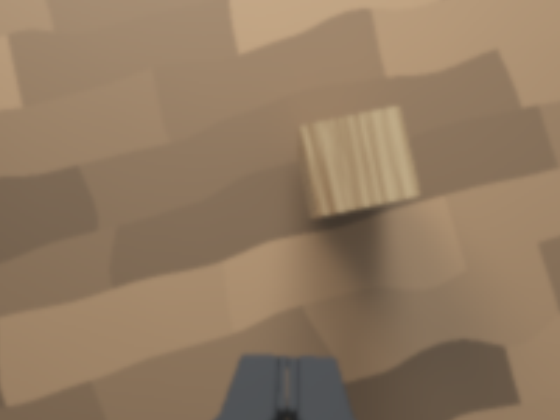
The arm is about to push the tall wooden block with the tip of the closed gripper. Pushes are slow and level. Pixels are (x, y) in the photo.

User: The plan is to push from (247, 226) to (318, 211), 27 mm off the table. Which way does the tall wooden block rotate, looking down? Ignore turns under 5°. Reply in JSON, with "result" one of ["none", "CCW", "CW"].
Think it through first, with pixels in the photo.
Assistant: In the photo, it goes mostly right.
The center of mass is at (347, 171). Projected to the push's height, it's at (343, 175).
The push's line passes below the center of mass.
Pushing right, below the center of mass, turns it counterclockwise.
Answer: {"result": "CCW"}
